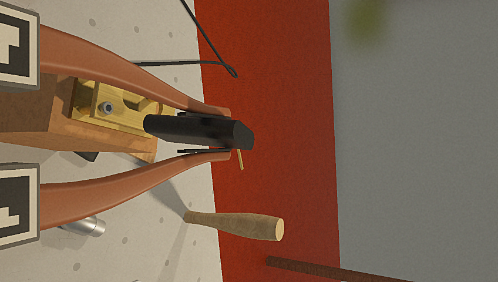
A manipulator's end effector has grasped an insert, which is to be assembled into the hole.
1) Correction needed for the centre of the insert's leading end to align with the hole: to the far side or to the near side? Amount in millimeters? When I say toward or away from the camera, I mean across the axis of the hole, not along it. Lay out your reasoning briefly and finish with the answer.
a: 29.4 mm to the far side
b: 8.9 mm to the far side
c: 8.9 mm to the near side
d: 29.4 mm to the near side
Leading end at [159, 128], hole at [144, 102]
Gap along the axis ≈ 17.8 mm
Pushed straight in, it lands at [132, 129]
Its miss has a component of 13.5 px to the near side
Scale that way ≈ 1.52 px/mm
Offset = 13.5 / 1.52 = 8.9 mm
Final answer: b
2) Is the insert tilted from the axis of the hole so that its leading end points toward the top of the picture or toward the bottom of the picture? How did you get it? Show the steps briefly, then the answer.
Leading end at [159, 128]
30 mm back along its center line: [216, 133]
If it were straight, that would be at [212, 127]
The difference has a component of 6.8 px toward the bottom of the picture
At about 2.31 px/mm, that's 6.8 / 2.31 = 2.9 mm
Its tail end leans asin(2.9 / 30) = 6° that way, so its leading end points toward the top of the picture
Final answer: Up
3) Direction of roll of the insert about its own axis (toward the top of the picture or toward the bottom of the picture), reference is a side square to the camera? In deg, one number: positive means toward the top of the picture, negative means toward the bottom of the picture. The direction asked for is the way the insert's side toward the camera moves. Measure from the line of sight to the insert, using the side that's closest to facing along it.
13
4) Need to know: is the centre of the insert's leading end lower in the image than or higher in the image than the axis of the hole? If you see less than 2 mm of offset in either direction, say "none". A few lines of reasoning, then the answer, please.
Leading end at [159, 128], hole at [144, 102]
Gap along the axis ≈ 17.8 mm
Pushed straight in, it lands at [132, 129]
Its miss has a component of 26.7 px toward the bottom of the picture
Scale that way ≈ 1.99 px/mm
Offset = 26.7 / 1.99 = 13.4 mm
Final answer: Lower
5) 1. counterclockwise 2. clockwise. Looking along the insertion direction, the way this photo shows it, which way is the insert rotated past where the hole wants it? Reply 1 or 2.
2
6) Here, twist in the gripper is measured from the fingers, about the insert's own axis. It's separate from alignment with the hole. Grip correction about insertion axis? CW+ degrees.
-14°
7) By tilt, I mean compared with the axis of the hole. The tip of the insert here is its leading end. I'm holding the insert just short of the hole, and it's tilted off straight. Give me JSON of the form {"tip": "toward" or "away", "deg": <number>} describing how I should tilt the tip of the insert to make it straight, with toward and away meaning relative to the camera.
{"tip": "away", "deg": 6}
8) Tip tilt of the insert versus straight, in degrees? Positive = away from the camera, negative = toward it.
-6°
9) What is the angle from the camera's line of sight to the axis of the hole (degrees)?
44
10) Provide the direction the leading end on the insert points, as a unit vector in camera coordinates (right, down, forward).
[-0.93, -0.08, 0.37]
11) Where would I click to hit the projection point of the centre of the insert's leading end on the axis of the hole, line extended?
[170, 100]
